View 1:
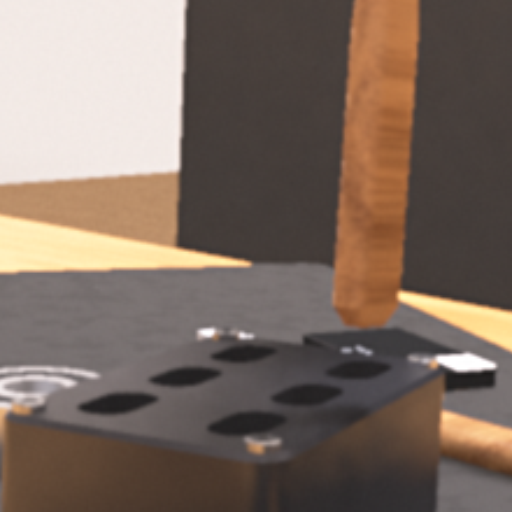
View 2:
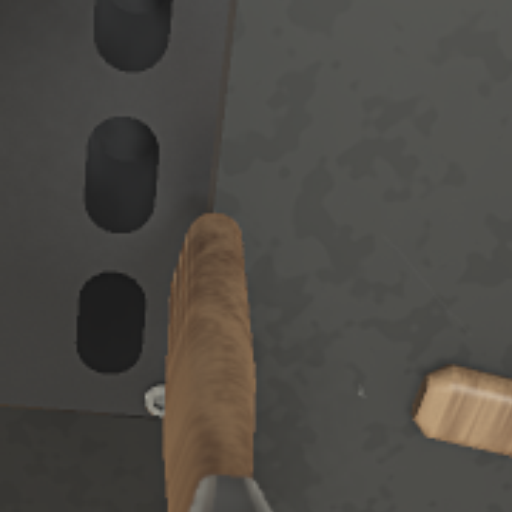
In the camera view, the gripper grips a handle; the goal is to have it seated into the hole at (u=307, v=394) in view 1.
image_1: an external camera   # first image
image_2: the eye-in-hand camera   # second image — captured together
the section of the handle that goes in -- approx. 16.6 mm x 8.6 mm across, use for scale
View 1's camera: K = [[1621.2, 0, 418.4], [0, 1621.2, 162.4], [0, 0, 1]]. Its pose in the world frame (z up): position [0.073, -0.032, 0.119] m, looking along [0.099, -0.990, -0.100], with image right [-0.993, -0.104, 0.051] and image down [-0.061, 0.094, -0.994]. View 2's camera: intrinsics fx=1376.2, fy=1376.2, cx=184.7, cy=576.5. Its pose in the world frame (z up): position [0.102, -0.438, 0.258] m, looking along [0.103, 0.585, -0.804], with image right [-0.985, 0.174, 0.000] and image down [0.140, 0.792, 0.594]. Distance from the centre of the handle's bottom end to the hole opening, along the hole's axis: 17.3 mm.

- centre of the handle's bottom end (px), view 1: [364, 325]
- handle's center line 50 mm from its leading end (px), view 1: [381, 77]
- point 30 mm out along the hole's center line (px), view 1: [313, 252]
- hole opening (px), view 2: [121, 176]
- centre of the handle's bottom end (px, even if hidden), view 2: [205, 256]
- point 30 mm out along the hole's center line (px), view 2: [113, 249]
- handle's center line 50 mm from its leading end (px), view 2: [208, 381]
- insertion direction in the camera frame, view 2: [0.00, -0.59, 0.80]
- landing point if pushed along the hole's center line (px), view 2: [204, 214]
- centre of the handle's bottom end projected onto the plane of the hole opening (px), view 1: [360, 409]
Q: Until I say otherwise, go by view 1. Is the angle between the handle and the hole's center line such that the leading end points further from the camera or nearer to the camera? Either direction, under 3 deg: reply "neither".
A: nearer
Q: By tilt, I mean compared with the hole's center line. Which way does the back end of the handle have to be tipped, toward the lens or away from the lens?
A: Toward the lens
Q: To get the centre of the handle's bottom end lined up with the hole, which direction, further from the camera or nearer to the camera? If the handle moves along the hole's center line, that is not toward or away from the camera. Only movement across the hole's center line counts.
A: further
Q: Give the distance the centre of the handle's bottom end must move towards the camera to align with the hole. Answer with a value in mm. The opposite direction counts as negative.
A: -10.6
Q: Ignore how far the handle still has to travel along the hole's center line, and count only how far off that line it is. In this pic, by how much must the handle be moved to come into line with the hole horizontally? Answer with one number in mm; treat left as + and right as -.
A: +11.0 mm
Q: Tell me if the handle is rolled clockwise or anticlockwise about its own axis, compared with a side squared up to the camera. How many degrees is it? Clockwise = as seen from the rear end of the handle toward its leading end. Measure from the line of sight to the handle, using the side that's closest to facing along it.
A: clockwise, 35 deg
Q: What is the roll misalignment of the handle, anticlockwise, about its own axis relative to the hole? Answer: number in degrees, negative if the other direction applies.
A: -12
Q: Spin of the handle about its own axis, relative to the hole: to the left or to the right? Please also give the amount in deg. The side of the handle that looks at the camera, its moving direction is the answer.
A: left, 12 deg
